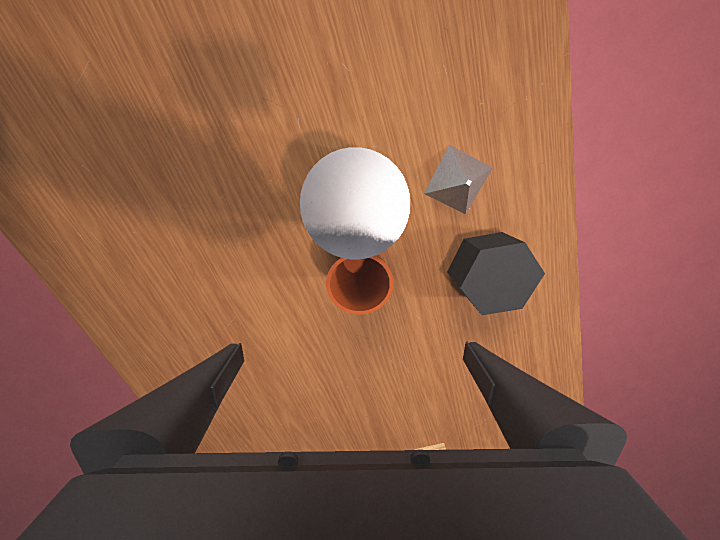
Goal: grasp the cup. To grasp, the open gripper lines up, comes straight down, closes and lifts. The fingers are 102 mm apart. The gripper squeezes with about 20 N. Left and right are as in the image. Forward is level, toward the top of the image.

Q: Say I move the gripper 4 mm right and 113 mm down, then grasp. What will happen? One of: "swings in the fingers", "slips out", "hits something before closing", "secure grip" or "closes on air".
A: closes on air

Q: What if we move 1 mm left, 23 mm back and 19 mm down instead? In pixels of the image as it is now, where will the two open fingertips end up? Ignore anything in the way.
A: (259, 364) and (443, 363)

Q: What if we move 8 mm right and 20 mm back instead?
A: (266, 385) and (474, 383)

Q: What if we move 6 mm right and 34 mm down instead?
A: (275, 313) and (451, 313)

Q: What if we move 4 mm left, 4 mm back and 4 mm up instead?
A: (232, 365) and (457, 363)

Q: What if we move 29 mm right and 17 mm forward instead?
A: (303, 319) and (532, 318)

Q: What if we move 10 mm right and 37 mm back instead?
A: (274, 411) and (473, 409)

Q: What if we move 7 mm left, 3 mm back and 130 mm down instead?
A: (290, 263) and (402, 263)

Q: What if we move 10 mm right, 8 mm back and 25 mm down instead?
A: (279, 335) and (462, 334)
